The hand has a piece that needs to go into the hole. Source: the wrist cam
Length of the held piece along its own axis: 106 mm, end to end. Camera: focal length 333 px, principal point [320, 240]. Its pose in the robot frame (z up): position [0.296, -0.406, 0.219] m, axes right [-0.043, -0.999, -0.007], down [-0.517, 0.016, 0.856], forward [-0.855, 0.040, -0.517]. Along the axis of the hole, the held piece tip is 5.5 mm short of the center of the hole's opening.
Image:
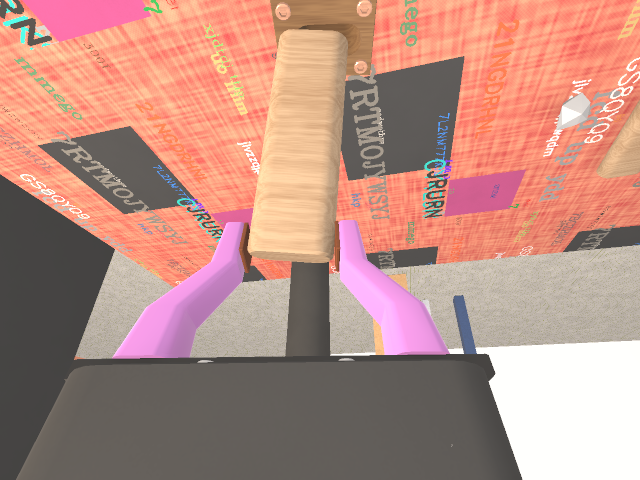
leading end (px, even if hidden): [313, 42]
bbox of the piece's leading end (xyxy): [282, 29, 345, 53]
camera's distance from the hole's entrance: 19.0 cm
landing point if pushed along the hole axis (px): [313, 35]

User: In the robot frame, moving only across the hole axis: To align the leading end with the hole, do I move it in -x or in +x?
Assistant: -x

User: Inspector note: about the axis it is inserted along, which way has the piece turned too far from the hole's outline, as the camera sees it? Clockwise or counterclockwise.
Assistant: clockwise

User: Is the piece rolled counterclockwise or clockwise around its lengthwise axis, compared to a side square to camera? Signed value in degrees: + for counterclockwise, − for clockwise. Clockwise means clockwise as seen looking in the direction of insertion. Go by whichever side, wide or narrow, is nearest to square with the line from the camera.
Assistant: 8

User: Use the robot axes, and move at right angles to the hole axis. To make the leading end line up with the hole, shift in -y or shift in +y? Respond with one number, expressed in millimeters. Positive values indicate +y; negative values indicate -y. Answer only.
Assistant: -6.6

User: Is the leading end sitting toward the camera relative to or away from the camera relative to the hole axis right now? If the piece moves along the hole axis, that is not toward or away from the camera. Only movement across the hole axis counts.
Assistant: toward

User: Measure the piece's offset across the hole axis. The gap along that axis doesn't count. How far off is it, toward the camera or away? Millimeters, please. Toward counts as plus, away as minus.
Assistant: +2.3 mm

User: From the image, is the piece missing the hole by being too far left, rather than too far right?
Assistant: Yes

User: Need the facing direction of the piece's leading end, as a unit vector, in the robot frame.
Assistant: [0.22, -0.08, -0.97]

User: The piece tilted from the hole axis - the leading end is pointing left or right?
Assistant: right

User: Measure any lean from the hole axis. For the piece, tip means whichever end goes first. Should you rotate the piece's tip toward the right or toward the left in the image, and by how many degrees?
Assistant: Toward the left, 4°

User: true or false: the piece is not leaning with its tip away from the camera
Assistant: true

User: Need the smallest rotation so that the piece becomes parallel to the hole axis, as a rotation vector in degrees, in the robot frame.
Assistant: [5, 13, 0]
